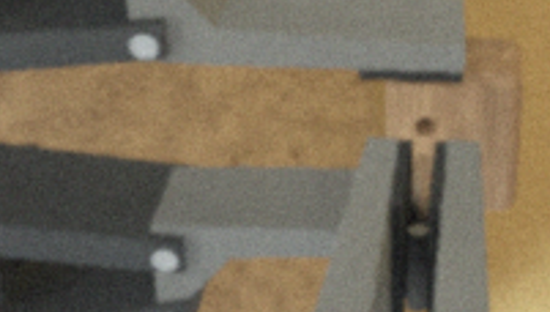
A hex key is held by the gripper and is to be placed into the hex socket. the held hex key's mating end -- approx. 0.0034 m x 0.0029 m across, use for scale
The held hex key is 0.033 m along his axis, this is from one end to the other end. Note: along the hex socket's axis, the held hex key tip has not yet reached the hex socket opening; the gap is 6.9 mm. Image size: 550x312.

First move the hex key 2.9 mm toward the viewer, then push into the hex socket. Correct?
No. Swing the hex key's rear end 10.0° away from the viewer, pivoting on its tip. Then make that move, and push it straight in.

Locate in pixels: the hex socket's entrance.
(425, 126)

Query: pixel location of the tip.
(422, 161)

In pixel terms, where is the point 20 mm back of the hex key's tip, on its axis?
(420, 209)

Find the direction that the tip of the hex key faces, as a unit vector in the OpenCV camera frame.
[-0.03, -0.28, 0.96]

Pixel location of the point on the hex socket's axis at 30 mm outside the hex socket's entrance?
(413, 224)

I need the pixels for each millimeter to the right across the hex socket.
5.6

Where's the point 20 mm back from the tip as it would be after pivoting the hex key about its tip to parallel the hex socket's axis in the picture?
(414, 228)

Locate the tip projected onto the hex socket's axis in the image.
(423, 146)

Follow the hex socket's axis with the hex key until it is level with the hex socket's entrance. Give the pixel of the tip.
(425, 140)
